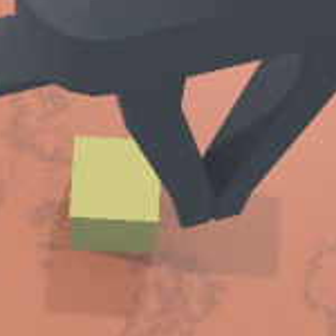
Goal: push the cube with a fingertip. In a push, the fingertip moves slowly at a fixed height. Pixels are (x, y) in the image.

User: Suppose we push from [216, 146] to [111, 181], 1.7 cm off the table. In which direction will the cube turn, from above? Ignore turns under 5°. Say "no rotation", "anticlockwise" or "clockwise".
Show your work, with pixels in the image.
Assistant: In the image, it goes mostly left.
The center of mass is at [114, 195].
The push's line passes above the center of mass.
Pushing left, above the center of mass, turns it counterclockwise.
Answer: anticlockwise
